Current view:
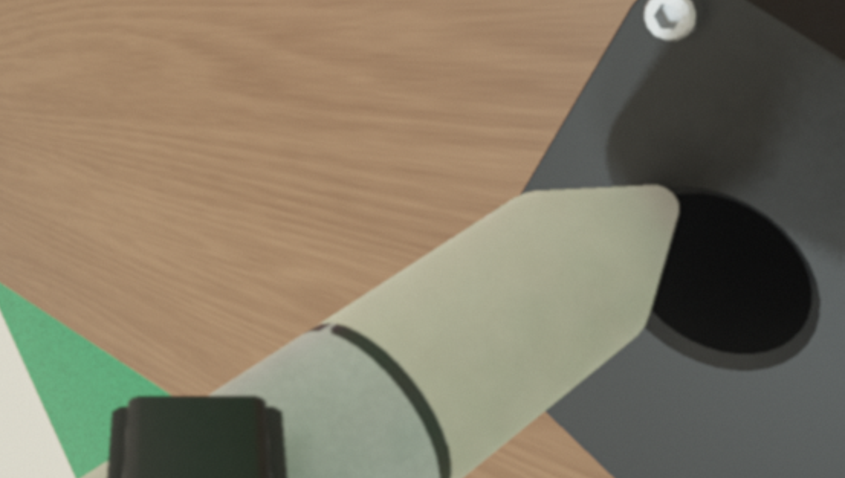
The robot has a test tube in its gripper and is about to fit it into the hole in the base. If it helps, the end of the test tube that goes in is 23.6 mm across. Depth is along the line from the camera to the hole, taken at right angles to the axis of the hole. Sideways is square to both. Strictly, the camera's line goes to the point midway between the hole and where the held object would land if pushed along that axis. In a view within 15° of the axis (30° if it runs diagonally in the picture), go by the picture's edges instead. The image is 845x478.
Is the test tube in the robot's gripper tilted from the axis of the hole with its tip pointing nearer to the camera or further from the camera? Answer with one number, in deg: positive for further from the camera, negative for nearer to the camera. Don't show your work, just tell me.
0
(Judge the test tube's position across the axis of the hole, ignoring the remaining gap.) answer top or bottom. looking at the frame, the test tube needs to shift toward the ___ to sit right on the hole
bottom
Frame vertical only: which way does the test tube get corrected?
Toward the bottom
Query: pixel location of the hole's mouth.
(704, 280)
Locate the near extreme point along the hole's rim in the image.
(771, 234)
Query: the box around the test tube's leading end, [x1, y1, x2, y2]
[638, 185, 678, 222]
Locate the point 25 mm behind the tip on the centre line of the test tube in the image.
(547, 284)
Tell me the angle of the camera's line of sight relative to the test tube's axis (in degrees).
41
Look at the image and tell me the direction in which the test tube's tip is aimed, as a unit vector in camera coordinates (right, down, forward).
[0.80, -0.45, 0.40]
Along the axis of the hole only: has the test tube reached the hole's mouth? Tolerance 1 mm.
yes
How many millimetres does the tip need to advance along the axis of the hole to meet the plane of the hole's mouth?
0.1 mm
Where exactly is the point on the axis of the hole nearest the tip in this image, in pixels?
(703, 281)
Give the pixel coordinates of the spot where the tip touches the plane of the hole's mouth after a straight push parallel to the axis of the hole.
(658, 203)
